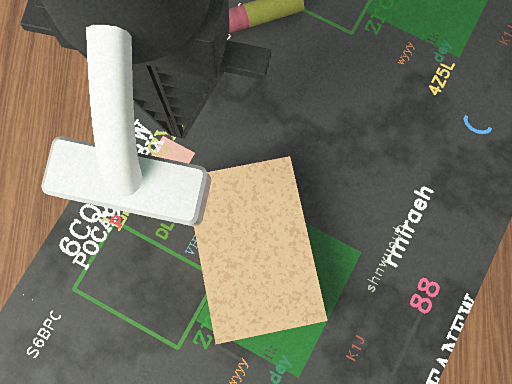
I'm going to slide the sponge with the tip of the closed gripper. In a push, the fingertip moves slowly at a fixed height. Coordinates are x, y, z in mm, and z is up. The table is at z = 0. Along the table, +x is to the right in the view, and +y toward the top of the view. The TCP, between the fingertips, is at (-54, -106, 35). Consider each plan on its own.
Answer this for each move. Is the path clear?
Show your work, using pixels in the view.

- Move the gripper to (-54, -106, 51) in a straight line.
Path of the gripper's tip: (177, 134) to (174, 125)
Height above the table: 35 mm to 51 mm
Nothing is in the way.
Answer: Yes

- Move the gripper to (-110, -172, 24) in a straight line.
Path of the gripper's tip: (177, 134) to (83, 242)
Height above the table: 35 mm to 24 mm
Nothing is in the way.
Answer: Yes

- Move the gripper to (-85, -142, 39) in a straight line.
Path of the gripper's tip: (177, 134) to (123, 189)
Height above the table: 35 mm to 39 mm
Nothing is in the way.
Answer: Yes
